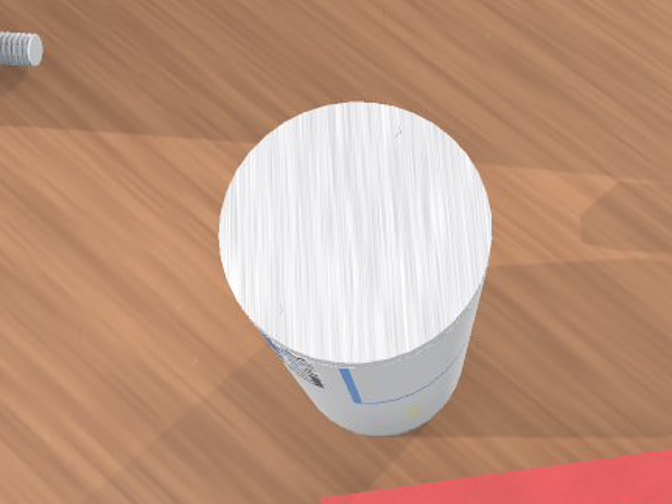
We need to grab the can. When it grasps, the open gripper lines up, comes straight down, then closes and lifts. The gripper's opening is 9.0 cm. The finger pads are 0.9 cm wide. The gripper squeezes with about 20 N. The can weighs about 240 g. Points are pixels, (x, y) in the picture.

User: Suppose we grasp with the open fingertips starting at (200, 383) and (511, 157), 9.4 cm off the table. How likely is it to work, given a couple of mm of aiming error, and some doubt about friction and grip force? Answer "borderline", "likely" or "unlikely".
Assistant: likely
